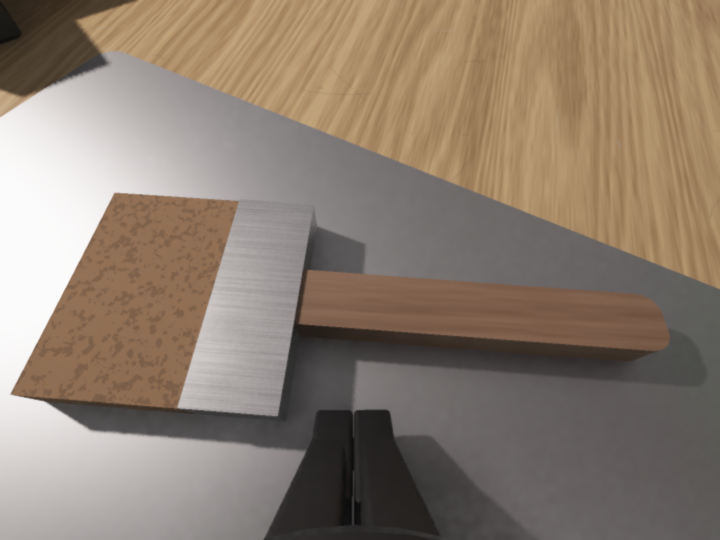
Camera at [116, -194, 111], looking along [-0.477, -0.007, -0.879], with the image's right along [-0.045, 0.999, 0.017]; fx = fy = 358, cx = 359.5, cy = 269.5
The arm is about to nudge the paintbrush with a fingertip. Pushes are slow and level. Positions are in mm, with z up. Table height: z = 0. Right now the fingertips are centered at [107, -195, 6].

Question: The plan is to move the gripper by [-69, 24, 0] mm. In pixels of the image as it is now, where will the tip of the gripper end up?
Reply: [429, 222]

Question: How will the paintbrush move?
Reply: It slides, and turns counterclockwise by about 30° (seen from above).
